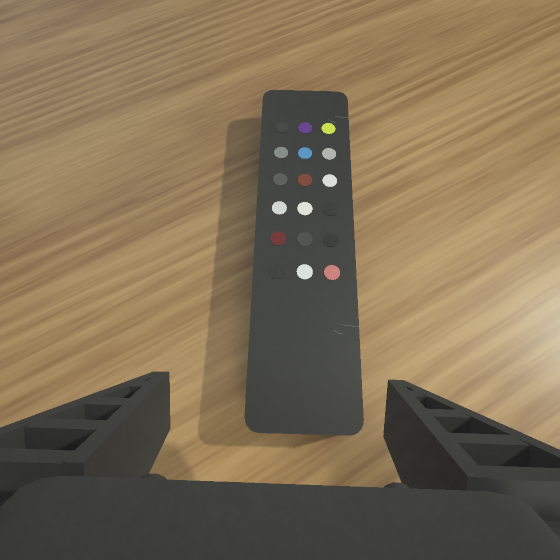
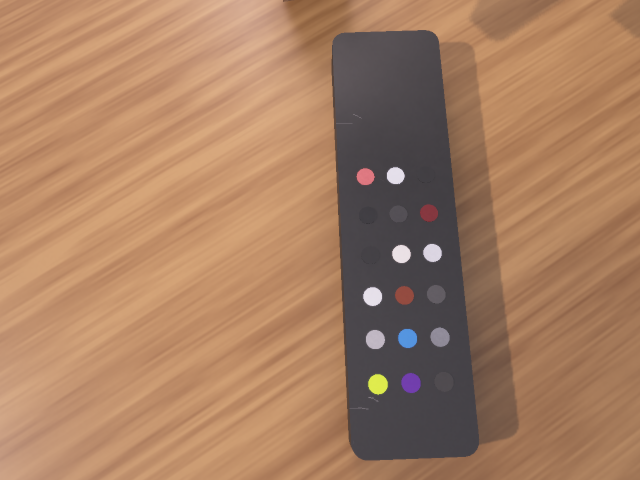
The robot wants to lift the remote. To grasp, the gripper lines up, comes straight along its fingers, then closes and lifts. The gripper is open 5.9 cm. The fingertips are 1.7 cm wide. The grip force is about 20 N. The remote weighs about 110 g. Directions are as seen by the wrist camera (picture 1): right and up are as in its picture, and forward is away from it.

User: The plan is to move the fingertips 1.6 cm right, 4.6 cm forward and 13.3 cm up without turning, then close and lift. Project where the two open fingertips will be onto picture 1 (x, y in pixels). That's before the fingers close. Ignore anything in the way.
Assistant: (245, 28) and (394, 32)

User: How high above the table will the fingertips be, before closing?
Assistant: 6.7 cm

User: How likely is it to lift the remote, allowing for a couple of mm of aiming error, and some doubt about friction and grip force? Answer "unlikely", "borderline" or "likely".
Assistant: unlikely

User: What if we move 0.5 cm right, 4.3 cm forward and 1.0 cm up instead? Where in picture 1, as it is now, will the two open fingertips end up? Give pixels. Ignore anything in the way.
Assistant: (214, 339) and (366, 344)

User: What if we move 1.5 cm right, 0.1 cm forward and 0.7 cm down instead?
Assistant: (225, 424) and (438, 431)
